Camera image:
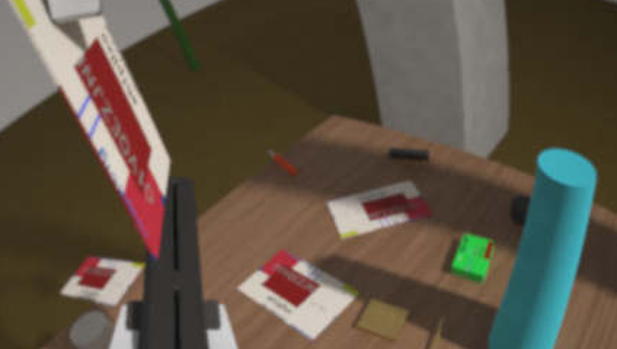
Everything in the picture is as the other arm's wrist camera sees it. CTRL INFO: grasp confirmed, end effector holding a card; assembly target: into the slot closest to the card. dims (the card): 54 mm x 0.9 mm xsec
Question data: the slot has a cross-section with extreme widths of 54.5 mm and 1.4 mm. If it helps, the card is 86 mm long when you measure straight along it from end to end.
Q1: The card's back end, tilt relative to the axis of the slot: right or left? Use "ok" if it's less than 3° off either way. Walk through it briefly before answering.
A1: Tip at [163, 203]
50 mm back along its center line: [96, 68]
If it were straight, that would be at [160, 54]
The difference has a component of 64.4 px left
At about 3.73 px/mm, that's 64.4 / 3.73 = 17.3 mm
Its back end leans asin(17.3 / 50) = 20° that way, so its tip points right
Answer: left
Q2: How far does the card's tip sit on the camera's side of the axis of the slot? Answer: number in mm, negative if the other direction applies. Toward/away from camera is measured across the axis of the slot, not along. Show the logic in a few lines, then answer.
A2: Tip at [163, 203], slot at [175, 219]
Gap along the axis ≈ 14.6 mm
Pushed straight in, it lands at [164, 237]
Its miss has a component of 18.0 px toward the camera
Scale that way ≈ 1.69 px/mm
Offset = 18.0 / 1.69 = 10.7 mm
Answer: +10.7
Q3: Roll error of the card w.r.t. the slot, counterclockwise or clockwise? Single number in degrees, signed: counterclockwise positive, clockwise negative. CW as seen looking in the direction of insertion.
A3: -4
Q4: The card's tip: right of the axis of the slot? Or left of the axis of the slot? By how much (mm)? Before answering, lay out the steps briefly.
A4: Tip at [163, 203], slot at [175, 219]
Gap along the axis ≈ 14.6 mm
Pushed straight in, it lands at [164, 237]
Its miss has a component of 11.1 px left
Scale that way ≈ 2.8 px/mm
Offset = 11.1 / 2.8 = 4.0 mm
Answer: left, 4.0 mm
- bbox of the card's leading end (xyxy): [155, 162, 169, 257]
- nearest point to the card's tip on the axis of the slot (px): [175, 186]
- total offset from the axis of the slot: 11.4 mm
